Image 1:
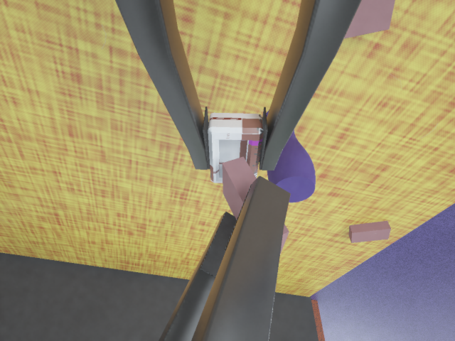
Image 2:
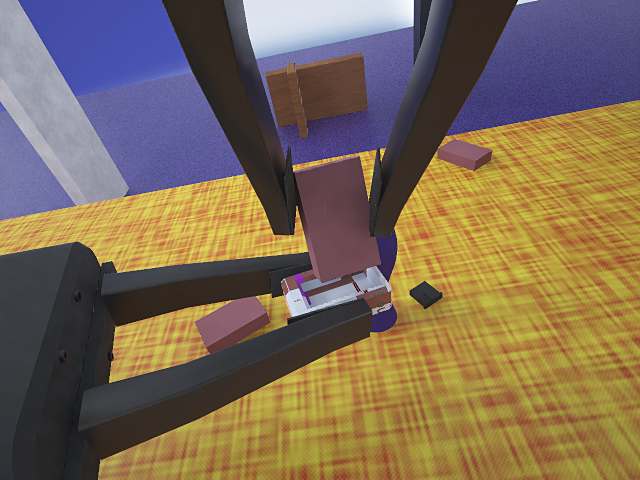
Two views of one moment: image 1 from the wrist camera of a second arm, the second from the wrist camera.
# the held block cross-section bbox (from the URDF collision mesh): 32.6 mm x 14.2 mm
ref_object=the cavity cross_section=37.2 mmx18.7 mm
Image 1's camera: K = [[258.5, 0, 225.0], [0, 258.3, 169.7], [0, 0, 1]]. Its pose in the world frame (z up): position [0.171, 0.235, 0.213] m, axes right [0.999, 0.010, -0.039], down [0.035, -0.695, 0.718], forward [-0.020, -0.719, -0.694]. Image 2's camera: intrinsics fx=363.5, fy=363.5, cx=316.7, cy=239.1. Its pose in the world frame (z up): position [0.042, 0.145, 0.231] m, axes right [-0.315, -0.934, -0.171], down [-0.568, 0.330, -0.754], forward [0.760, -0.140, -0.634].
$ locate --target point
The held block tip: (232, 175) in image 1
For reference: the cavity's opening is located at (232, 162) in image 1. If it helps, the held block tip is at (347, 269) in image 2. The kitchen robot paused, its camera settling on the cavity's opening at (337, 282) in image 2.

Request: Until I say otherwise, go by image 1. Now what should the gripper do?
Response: Swing the held block's tail end 24 degrees to the left, pivoting on its leading end. Move the held block 5.9 mm nearer to the camera. Then push it straight in.

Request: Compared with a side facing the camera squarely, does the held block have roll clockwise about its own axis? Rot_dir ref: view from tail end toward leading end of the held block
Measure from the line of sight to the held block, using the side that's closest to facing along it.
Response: Yes

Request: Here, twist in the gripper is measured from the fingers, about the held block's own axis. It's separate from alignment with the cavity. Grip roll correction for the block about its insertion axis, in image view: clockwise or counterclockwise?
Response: clockwise

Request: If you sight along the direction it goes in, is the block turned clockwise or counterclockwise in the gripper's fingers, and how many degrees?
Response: Counterclockwise, 18 degrees
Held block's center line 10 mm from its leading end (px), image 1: (238, 187)
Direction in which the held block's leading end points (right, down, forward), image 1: [-0.37, -0.71, 0.60]
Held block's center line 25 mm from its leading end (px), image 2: (337, 224)
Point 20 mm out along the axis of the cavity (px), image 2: (334, 253)
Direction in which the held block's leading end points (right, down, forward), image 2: [0.23, 0.94, 0.26]
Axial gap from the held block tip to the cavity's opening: 6.4 mm
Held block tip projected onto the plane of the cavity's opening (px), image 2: (348, 278)
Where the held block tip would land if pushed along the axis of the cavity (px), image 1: (232, 168)
